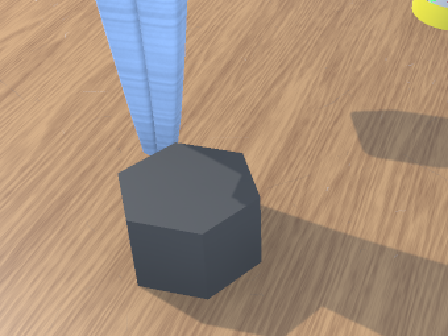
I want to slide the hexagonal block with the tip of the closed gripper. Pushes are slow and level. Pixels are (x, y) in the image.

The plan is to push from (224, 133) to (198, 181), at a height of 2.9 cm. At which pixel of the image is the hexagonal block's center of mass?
(191, 218)

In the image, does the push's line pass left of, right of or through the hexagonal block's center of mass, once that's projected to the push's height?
Through it

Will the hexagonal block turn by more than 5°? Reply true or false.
false
